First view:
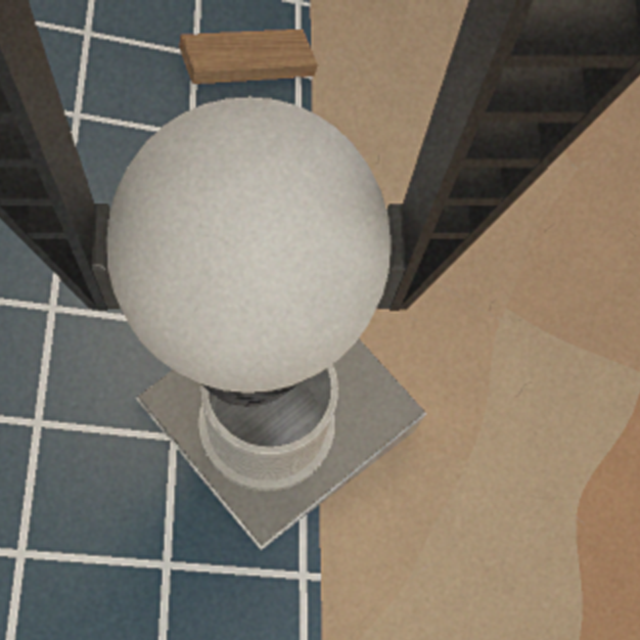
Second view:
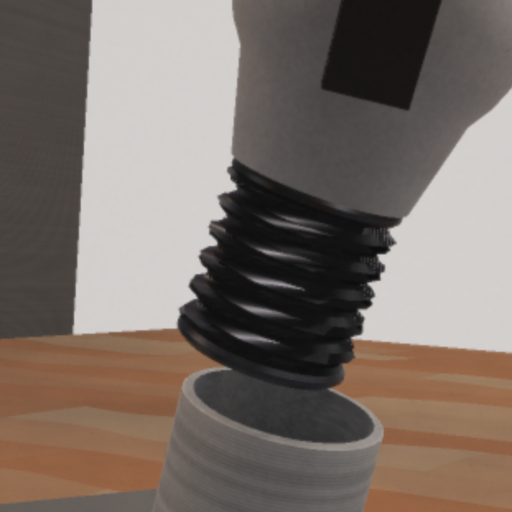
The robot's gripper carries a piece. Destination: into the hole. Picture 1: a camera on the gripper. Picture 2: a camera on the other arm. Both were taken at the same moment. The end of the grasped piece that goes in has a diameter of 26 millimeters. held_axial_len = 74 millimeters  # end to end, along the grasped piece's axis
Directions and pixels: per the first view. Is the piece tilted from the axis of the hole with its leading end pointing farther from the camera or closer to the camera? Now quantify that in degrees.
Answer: farther, 6°
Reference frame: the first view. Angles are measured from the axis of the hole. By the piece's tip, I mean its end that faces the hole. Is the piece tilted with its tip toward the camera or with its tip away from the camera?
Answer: It's tilted 6° with its tip away from the camera.
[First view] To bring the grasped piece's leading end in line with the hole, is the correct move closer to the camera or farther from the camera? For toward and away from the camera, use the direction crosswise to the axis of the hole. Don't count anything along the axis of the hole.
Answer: closer
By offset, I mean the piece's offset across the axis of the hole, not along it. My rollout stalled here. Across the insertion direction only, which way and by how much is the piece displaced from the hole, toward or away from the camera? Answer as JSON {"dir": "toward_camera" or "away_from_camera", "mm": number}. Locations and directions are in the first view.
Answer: {"dir": "away_from_camera", "mm": 5}
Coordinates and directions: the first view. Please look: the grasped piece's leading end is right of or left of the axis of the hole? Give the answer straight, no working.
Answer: left
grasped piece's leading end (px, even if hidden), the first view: (247, 350)
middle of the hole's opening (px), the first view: (269, 387)
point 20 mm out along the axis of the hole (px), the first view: (271, 354)
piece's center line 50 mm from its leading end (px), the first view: (248, 259)
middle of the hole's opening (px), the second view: (284, 404)
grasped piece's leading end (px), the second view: (259, 353)
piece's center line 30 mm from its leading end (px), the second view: (329, 155)
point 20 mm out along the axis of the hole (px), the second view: (316, 275)
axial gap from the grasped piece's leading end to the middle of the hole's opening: 8 mm
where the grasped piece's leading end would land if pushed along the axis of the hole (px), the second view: (246, 407)
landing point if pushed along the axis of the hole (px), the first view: (247, 363)
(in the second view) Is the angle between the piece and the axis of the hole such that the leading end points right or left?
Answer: left
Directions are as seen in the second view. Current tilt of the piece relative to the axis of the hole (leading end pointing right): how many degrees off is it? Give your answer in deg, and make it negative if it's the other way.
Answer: -6
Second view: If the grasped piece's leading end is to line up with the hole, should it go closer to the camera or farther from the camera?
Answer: farther
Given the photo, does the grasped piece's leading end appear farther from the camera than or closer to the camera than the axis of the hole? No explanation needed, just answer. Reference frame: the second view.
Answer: closer
